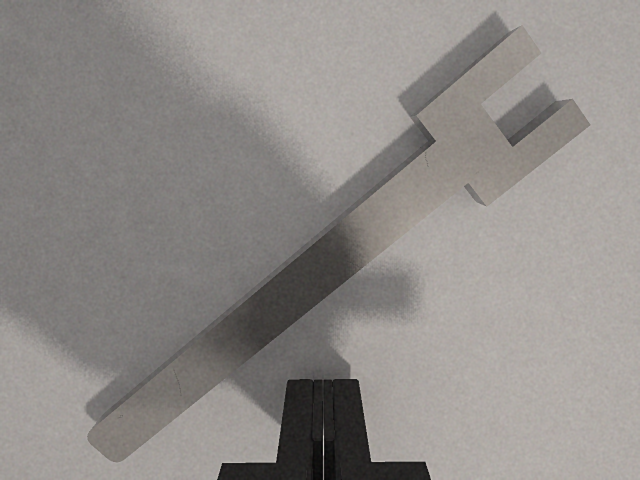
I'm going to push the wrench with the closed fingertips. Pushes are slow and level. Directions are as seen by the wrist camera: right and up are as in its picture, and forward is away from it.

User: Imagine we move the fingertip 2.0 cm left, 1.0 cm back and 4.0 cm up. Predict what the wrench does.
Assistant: It slides, and turns clockwise by about 25° (seen from above).

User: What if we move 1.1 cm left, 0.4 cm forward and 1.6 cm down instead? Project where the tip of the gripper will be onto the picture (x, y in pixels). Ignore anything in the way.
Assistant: (287, 460)
